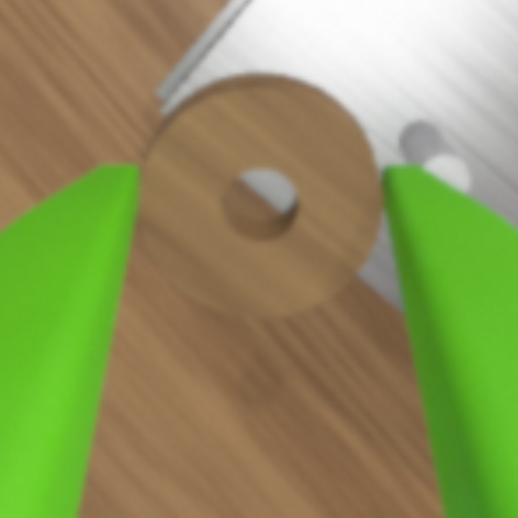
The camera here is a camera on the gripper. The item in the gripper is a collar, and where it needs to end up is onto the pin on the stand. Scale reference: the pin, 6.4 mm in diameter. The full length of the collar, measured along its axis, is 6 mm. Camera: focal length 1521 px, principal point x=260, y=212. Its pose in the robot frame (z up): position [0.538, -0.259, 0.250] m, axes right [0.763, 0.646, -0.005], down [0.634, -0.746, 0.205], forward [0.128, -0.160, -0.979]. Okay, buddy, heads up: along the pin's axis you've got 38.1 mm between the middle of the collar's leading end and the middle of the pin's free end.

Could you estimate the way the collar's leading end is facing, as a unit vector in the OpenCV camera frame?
[0.00, -0.35, 0.94]

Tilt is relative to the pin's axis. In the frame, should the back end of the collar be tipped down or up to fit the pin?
up

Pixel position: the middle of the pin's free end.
x=444, y=180

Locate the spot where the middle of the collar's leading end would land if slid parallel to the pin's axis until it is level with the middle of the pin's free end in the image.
x=261, y=128

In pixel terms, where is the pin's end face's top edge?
x=445, y=155

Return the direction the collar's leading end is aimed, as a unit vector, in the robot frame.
[-0.10, 0.11, -0.99]

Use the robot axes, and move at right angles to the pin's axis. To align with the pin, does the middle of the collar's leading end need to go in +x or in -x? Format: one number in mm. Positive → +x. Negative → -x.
22

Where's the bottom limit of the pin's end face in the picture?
x=444, y=205

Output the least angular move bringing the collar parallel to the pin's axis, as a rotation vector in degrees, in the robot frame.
[-6, -6, 0]

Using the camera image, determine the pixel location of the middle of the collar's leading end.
x=260, y=185

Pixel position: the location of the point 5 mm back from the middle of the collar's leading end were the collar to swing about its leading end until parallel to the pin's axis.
x=259, y=195

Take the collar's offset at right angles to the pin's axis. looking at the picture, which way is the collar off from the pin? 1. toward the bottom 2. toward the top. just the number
2
